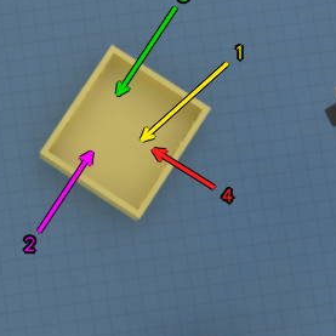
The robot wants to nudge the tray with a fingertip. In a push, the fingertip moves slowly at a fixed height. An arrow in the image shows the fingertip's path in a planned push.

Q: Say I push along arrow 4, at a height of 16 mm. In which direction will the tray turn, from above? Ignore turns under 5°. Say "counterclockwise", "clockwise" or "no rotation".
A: no rotation
